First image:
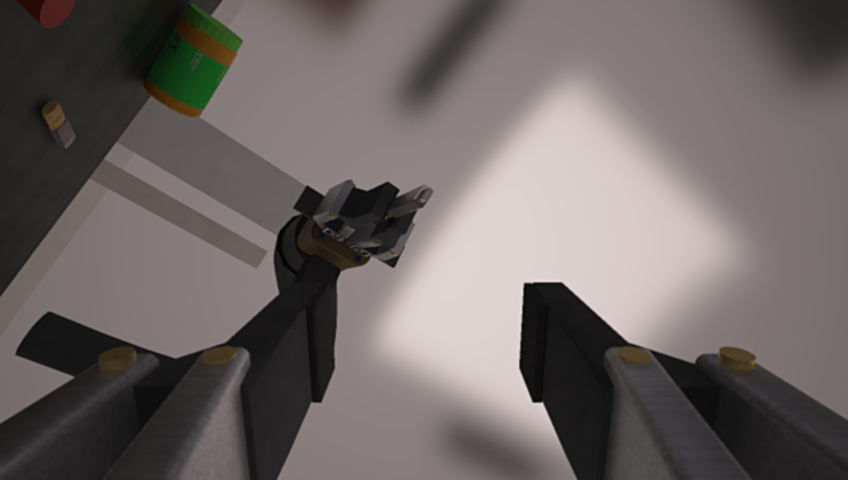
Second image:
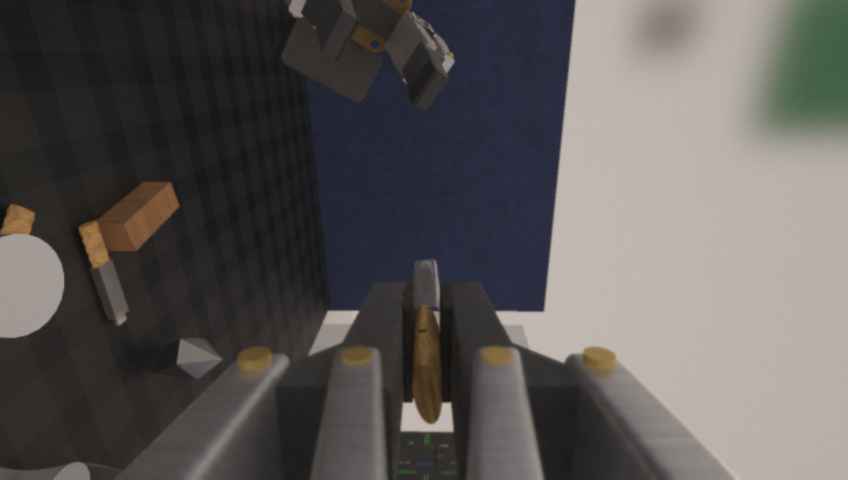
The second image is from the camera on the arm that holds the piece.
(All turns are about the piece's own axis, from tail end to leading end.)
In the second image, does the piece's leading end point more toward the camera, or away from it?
away

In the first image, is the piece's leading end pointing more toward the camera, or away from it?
toward

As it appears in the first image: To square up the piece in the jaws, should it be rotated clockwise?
no
